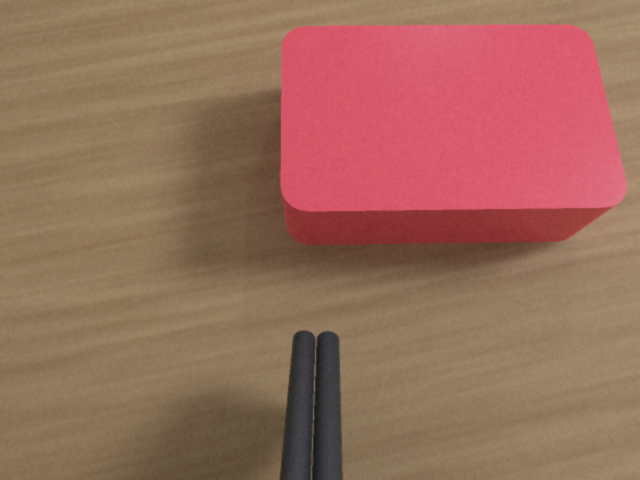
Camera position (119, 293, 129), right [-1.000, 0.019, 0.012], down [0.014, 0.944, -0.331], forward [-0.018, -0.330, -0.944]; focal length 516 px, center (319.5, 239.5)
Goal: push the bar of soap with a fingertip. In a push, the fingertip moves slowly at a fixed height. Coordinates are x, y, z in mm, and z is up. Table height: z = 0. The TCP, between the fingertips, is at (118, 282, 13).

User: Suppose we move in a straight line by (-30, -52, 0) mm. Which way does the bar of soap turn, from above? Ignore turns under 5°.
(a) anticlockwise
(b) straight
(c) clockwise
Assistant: b

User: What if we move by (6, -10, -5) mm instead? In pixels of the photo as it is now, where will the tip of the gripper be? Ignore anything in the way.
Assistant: (287, 328)

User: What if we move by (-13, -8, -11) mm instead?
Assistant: (368, 338)

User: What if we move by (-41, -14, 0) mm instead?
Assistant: (491, 301)

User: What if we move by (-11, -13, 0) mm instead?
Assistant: (362, 307)
